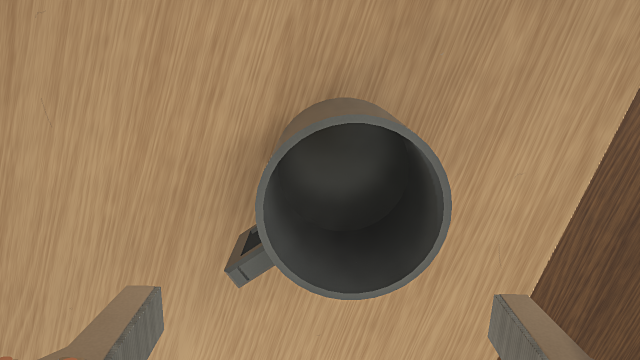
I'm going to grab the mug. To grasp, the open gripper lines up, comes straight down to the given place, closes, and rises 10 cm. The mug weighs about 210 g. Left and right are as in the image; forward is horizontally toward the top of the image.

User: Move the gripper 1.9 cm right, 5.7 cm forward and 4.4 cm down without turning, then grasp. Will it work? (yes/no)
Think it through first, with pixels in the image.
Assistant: Open fingertips: [236, 115] and [511, 123]
Their height above the table: 8.5 cm
Way in: clear.
Between the pads: nothing. They close 0.7 cm short of it.
Answer: no
